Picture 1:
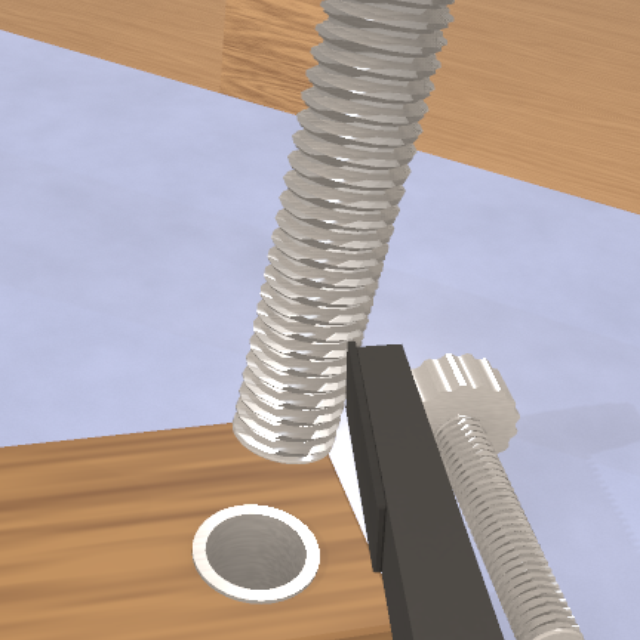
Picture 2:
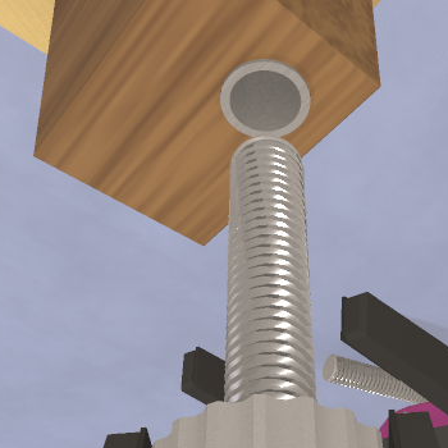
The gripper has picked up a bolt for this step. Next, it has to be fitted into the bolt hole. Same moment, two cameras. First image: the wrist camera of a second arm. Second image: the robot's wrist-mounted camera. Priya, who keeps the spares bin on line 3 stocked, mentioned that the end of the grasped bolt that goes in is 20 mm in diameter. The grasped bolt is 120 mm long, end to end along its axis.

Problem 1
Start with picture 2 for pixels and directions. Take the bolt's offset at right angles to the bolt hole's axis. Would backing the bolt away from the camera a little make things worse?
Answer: No
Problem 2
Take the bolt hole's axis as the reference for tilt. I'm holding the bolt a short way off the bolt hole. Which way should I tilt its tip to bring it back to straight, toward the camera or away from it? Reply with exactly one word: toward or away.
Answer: toward
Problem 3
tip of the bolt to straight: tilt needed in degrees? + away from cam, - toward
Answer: -11°
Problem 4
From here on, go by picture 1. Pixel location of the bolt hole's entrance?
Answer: [256, 550]
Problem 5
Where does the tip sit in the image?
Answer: [282, 436]
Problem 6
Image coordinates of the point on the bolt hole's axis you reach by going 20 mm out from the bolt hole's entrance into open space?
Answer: [265, 481]
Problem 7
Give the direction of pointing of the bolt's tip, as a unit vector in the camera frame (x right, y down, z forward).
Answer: [-0.17, 0.82, 0.55]
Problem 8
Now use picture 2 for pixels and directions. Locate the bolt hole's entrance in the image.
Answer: [265, 102]
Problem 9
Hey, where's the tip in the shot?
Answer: [267, 166]
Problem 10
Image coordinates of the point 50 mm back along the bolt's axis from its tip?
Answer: [268, 295]
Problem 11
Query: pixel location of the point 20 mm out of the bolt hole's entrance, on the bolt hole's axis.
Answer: [266, 153]
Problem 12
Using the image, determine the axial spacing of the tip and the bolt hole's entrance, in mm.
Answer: 28.9 mm
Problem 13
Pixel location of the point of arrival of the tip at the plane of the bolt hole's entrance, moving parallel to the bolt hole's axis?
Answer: [265, 90]
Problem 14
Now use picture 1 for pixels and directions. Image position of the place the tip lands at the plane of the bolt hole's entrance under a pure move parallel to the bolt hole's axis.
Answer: [267, 539]
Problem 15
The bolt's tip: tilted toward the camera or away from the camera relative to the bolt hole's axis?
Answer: toward
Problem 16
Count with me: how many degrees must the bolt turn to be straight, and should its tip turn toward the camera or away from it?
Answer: 9 degrees, away from the camera.
